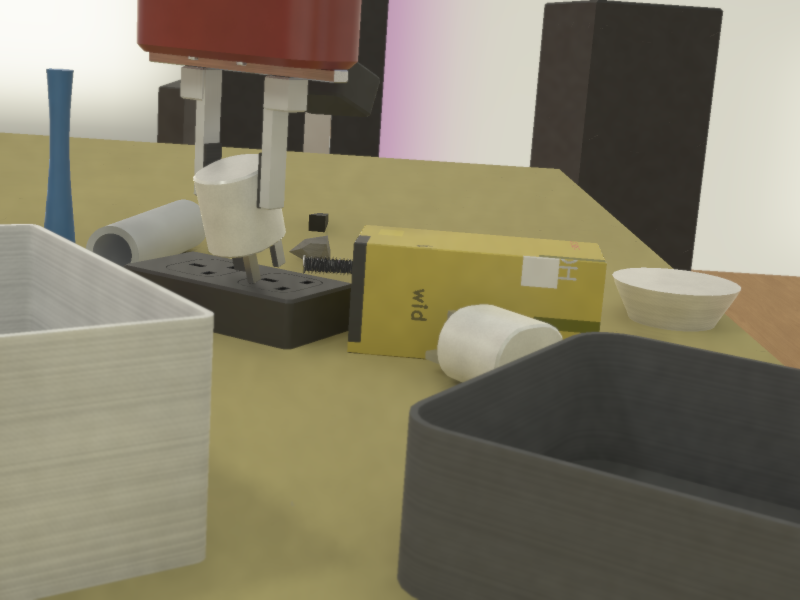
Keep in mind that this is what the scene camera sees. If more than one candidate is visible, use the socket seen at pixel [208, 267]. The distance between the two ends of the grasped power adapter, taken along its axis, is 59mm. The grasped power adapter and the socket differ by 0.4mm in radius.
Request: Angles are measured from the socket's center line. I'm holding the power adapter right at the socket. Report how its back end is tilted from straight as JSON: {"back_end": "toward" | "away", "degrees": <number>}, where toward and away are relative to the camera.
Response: {"back_end": "toward", "degrees": 10}
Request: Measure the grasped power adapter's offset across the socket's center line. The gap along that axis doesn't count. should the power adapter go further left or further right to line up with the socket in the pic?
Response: further left
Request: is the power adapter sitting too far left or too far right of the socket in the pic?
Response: too far right
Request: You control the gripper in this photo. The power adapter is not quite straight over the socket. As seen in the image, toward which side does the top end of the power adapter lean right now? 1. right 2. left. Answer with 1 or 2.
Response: 2
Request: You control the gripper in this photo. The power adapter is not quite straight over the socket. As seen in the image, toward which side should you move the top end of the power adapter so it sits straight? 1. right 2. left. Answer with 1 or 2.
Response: 1
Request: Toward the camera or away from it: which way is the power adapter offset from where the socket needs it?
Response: Toward
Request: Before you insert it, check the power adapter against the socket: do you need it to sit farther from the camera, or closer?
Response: Farther
